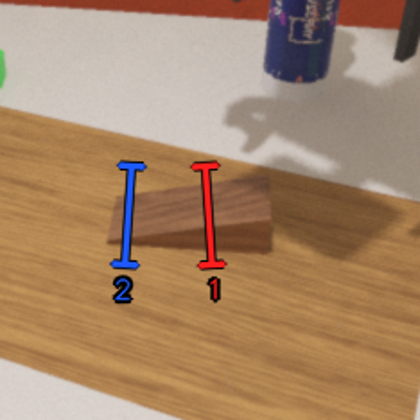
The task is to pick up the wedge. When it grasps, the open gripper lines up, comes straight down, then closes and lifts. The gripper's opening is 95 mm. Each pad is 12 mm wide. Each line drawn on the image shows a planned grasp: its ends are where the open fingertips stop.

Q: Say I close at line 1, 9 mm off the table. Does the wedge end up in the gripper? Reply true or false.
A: true
